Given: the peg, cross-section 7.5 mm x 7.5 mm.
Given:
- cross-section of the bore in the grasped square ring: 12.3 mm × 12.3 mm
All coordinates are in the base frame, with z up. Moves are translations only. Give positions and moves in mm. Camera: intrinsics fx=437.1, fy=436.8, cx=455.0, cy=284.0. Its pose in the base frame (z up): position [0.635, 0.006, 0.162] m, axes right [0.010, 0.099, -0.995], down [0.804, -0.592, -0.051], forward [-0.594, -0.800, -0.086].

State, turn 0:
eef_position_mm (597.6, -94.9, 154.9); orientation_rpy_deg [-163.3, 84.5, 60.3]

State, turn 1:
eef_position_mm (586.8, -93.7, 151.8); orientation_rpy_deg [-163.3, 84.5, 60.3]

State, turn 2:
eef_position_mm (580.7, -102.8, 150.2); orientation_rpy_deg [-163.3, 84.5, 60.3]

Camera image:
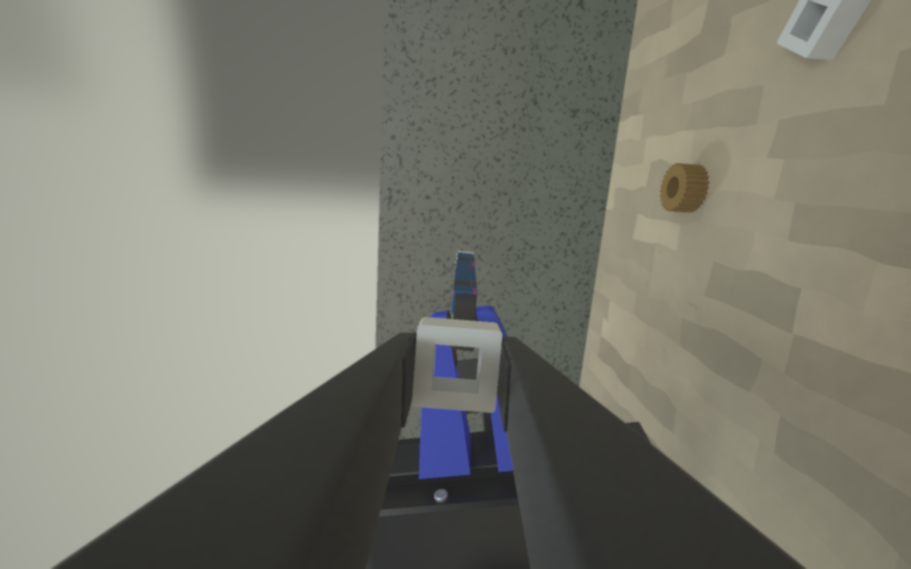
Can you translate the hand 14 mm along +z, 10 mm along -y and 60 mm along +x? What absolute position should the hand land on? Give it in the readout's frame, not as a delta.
(640.7, -112.8, 164.2)
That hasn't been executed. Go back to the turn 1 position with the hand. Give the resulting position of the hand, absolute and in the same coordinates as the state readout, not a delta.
(586.8, -93.7, 151.8)
